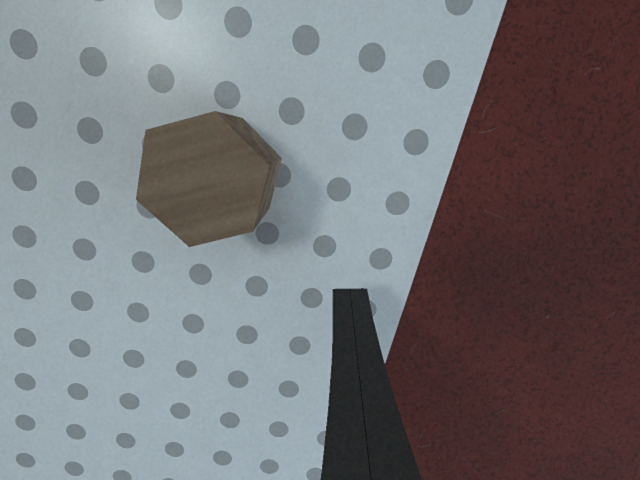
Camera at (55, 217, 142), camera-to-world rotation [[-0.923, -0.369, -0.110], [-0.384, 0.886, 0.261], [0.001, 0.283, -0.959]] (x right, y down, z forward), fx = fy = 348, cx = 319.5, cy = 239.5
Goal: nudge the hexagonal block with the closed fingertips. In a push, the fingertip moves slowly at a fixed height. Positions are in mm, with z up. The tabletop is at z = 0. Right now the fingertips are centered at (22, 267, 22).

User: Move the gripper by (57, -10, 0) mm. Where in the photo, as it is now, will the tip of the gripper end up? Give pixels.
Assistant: (212, 217)

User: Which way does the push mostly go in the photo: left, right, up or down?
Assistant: left

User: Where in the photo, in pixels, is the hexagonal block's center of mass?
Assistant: (218, 176)

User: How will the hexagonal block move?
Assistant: It slides, and turns clockwise by about 15° (seen from above).

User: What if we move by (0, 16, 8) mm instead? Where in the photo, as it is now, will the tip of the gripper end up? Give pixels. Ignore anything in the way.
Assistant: (333, 345)

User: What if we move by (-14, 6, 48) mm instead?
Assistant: (404, 423)

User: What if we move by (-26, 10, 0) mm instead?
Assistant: (399, 342)

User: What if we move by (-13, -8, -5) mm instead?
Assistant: (386, 288)

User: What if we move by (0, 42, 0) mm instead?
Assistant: (307, 385)
